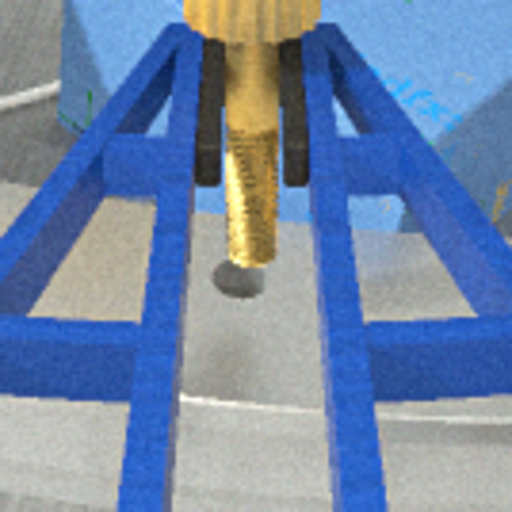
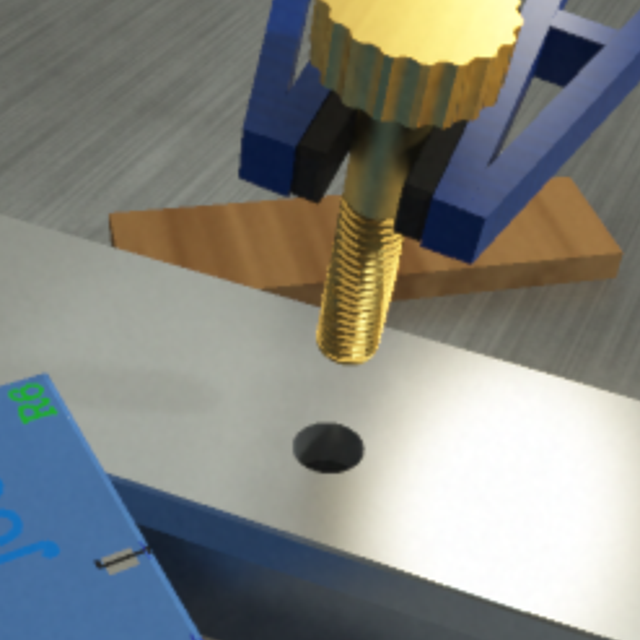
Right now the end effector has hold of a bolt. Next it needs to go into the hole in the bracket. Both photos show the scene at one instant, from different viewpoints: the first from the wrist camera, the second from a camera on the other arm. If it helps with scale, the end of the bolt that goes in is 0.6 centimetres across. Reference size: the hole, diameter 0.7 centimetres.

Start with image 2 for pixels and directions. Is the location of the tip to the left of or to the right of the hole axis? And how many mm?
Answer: 0.9 mm right
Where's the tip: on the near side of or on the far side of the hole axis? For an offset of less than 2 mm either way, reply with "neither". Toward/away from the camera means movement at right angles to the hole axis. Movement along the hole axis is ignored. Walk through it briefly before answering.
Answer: Image 2: tip at (346, 342), hole at (328, 447)
Image 1: tip at (252, 253), hole at (239, 278)
Let g be the gap along the axis, d the offset away from image 2's camera, and s the offset to the right in image 2
s ≈ 0.9 mm
In image 2 it looks 9.9 mm out along the axis: 0.71 g + 0.7 d = 9.9
In image 1 it looks 3.3 mm out along the axis: 0.68 g - 0.68 d - 0.29 s = 3.3
Solving: g = 9.6 mm, d = 4.4 mm
Answer: far side
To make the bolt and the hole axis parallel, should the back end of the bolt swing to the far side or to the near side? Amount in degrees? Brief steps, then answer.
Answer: If it were straight, the bolt would be seen about 50° from end-on
It's seen about 40° from end-on
Its back end leans 50 - 40 = 10° to the near side, so its tip points to the far side
Answer: 10° to the far side
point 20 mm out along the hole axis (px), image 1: (261, 164)
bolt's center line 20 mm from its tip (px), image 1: (252, 110)
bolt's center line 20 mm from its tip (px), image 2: (380, 184)
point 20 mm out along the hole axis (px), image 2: (341, 280)
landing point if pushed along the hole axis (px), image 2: (340, 417)
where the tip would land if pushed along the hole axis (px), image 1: (242, 305)
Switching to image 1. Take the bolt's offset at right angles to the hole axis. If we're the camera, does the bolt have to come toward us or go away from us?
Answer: away from us
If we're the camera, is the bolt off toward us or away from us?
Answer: toward us
